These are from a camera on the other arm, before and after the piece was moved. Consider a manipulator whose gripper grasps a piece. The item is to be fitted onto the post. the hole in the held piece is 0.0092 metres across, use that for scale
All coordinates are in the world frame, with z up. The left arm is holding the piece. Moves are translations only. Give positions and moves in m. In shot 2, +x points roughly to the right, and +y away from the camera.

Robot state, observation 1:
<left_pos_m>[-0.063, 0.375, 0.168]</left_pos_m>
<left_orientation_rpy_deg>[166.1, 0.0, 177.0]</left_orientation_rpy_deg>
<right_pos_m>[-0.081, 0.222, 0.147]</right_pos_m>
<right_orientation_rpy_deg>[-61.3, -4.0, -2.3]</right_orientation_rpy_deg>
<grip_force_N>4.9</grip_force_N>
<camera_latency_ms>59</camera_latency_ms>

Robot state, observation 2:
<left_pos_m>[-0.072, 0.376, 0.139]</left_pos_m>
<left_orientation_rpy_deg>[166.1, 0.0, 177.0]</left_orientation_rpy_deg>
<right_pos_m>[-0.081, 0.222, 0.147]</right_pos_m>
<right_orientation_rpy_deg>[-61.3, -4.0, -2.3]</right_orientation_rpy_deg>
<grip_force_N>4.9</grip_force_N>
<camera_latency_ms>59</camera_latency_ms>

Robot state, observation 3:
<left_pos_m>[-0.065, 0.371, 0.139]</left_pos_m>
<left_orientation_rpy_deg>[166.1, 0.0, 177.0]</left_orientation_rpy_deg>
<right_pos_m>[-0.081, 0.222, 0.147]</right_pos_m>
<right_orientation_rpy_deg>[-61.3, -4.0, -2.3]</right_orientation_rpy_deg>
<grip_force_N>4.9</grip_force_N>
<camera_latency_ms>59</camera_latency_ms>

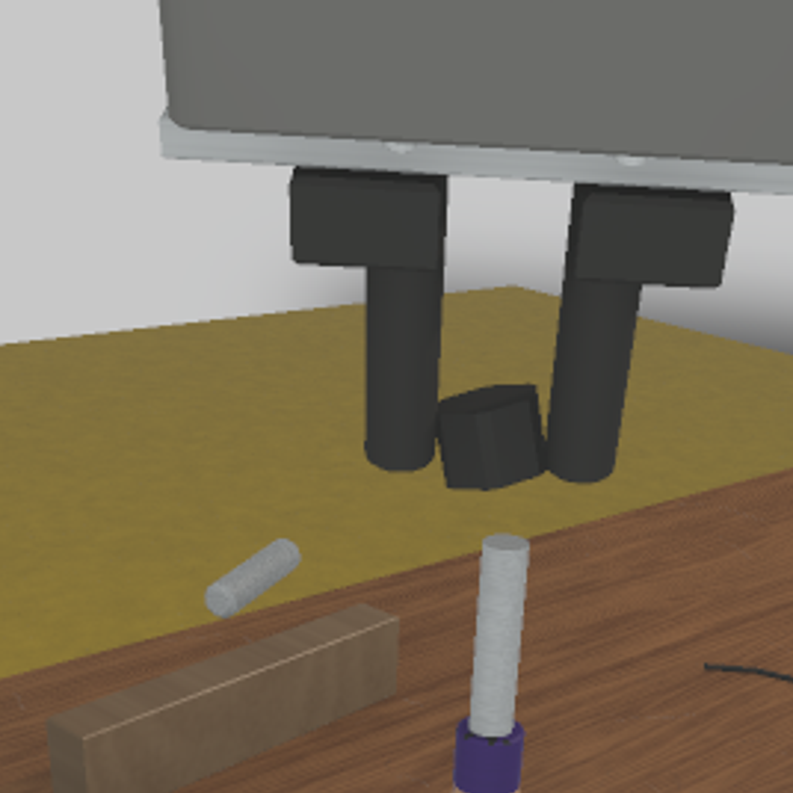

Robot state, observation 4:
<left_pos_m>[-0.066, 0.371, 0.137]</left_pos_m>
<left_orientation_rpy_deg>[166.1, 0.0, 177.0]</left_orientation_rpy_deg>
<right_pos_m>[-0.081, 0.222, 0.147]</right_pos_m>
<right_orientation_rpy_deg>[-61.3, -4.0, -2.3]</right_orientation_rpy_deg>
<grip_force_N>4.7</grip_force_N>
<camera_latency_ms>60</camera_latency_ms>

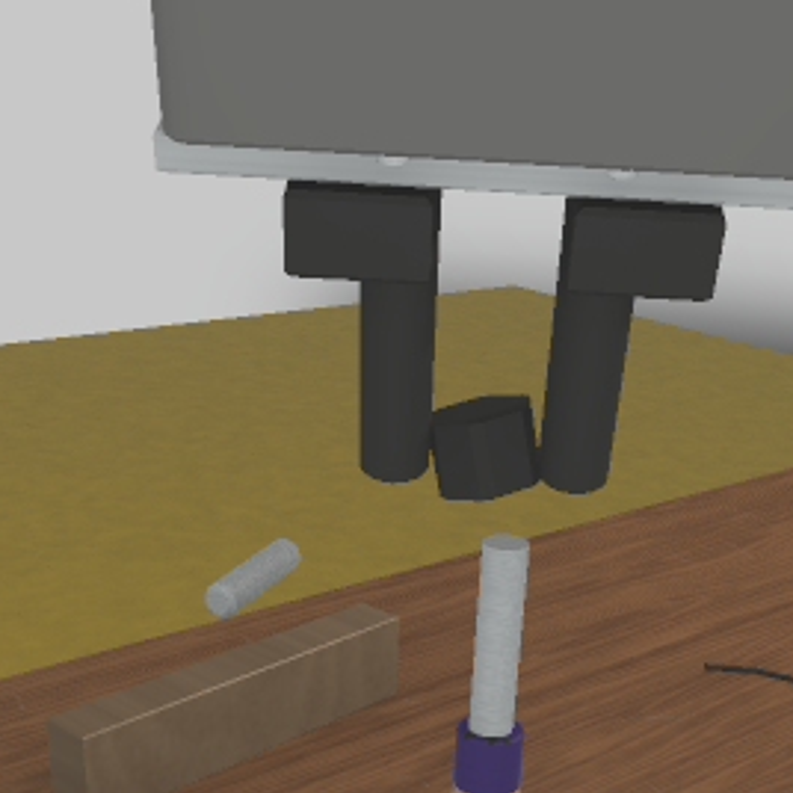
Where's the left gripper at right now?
[-0.066, 0.371, 0.137]
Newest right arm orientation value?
[-61.3, -4.0, -2.3]
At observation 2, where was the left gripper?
[-0.072, 0.376, 0.139]
